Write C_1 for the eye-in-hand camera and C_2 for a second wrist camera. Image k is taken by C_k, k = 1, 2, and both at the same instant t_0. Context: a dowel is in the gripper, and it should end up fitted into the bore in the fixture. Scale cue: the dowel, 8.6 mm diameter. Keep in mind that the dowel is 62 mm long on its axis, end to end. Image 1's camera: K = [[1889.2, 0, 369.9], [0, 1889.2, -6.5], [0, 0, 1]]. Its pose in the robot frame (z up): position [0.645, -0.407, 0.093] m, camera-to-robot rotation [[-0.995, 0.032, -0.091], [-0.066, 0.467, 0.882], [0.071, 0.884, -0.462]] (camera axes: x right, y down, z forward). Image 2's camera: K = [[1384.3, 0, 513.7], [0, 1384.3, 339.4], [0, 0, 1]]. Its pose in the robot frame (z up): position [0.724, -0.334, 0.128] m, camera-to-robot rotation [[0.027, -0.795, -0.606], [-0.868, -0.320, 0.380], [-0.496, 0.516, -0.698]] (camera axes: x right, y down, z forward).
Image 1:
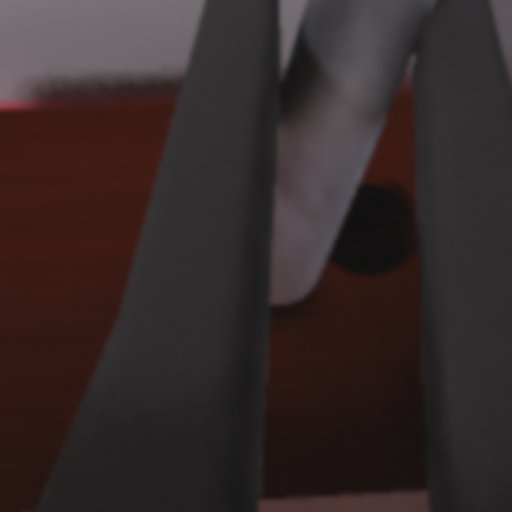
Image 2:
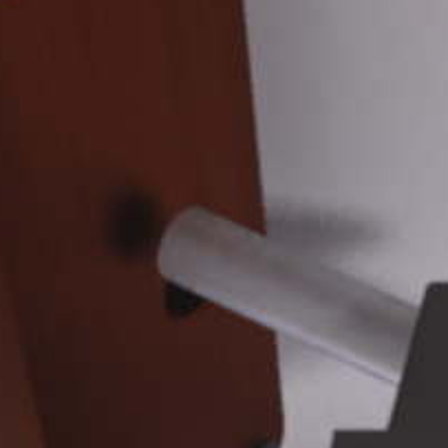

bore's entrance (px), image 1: (368, 224)
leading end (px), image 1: (274, 260)
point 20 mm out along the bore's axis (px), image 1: (383, 141)
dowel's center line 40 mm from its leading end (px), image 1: (349, 56)
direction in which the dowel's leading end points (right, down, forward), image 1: [-0.18, 0.50, 0.85]
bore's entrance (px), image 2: (194, 282)
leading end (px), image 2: (183, 243)
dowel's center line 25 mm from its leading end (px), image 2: (375, 332)
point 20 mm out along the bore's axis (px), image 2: (334, 337)
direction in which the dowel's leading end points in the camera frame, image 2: [-0.88, -0.39, 0.28]
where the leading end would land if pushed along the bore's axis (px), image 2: (158, 234)
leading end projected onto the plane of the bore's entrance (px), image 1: (274, 273)
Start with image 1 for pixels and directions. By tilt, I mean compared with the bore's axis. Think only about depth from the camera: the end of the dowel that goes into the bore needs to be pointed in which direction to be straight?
Away from the camera
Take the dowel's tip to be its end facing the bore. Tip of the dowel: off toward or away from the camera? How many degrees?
Toward, 3.4°
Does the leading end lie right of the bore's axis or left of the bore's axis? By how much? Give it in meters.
left, 0.0083 m
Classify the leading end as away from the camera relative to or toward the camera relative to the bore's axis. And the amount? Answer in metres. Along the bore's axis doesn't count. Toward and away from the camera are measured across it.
toward, 0.0060 m
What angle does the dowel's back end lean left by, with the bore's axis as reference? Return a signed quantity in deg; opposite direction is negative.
-6.4
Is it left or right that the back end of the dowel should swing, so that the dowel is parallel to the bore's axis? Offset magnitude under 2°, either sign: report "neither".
left
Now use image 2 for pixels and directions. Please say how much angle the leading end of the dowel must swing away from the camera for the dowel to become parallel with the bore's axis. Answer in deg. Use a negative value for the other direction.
6.3
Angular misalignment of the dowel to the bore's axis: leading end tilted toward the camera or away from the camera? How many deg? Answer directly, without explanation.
toward, 6.3°
